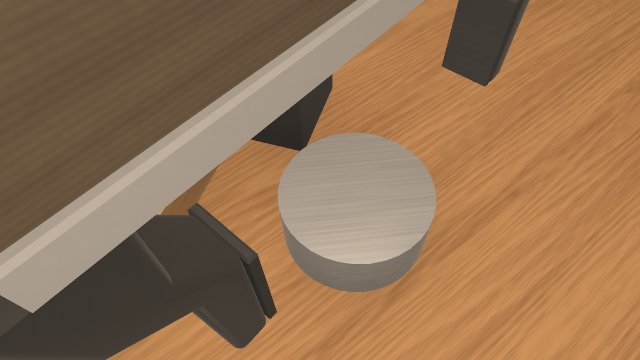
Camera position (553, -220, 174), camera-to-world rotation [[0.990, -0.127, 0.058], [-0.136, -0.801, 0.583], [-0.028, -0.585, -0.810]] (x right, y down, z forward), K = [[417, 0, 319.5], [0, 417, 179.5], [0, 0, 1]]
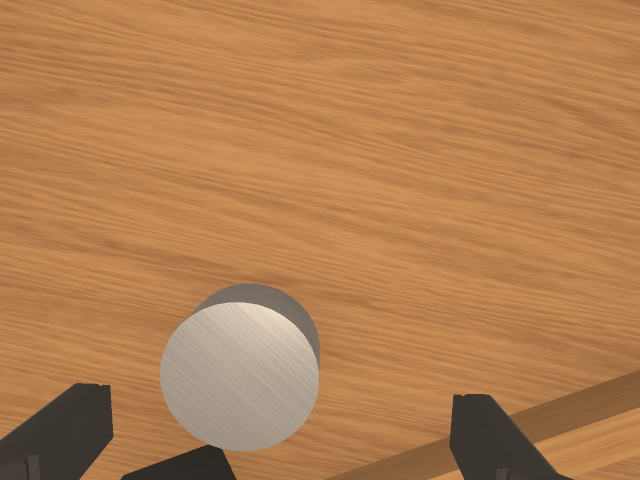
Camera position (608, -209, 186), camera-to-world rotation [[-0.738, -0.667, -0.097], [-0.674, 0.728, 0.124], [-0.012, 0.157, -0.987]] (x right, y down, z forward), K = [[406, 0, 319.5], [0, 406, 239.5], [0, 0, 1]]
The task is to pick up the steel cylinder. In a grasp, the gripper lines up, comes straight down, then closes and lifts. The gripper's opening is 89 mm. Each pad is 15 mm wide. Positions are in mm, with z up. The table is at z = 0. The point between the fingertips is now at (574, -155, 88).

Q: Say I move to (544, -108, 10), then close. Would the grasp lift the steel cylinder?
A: No
